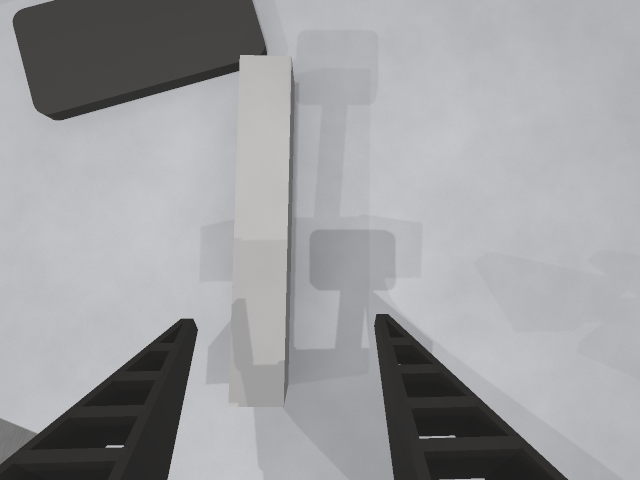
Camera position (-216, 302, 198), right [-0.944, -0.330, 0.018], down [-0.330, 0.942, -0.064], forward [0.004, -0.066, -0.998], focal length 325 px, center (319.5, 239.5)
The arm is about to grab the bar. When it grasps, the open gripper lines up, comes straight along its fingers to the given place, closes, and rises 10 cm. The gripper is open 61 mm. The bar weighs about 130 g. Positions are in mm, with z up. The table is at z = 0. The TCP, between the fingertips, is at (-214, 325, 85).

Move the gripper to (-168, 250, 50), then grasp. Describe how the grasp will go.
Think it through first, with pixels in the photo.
Open fingertips: (186, 120) and (318, 119)
Their height above the table: 50 mm
Way in: clear.
Between the pads: nothing. They close 27 mm to the side of it.
Answer: The fingers miss it, and close on air.

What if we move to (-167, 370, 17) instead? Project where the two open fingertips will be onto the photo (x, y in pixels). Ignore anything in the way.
(129, 350) and (243, 347)

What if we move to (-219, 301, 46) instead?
(255, 260) and (385, 257)

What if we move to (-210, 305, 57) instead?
(228, 262) and (369, 259)

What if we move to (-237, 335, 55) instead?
(263, 348) and (404, 345)
